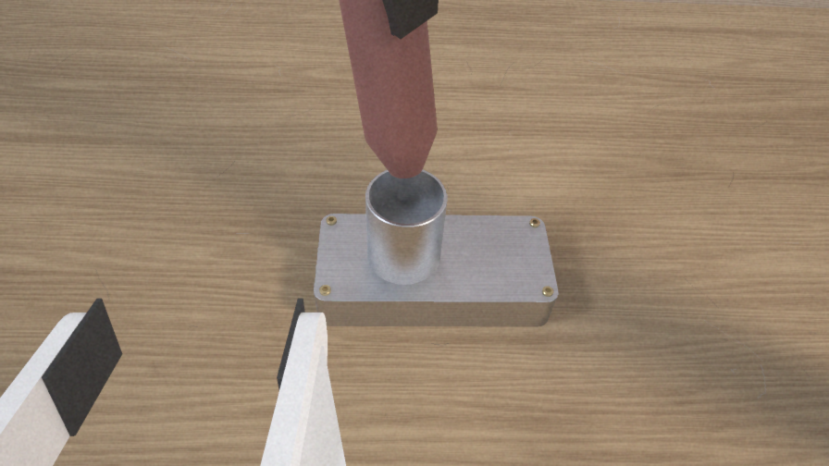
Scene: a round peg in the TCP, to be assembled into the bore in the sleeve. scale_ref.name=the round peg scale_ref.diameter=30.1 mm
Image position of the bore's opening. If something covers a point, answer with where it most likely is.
(406, 195)
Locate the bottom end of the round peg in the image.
(406, 168)
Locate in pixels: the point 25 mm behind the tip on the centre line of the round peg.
(398, 117)
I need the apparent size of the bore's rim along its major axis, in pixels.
75 px
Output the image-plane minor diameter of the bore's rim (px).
55 px
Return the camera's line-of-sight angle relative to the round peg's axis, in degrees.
55.5°
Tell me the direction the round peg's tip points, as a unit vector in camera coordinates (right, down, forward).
[0.10, 0.75, 0.65]
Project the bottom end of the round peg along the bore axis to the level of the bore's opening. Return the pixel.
(405, 186)
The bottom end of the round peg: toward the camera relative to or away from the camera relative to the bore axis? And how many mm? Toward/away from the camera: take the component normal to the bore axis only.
away, 5 mm
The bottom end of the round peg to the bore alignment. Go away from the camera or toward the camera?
toward
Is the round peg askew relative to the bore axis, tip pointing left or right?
right
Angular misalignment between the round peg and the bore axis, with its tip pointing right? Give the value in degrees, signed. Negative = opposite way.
8.6
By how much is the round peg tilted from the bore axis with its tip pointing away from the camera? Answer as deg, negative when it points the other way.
-9.6
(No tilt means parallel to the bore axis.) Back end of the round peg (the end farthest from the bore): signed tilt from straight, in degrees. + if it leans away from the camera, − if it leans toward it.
9.6°
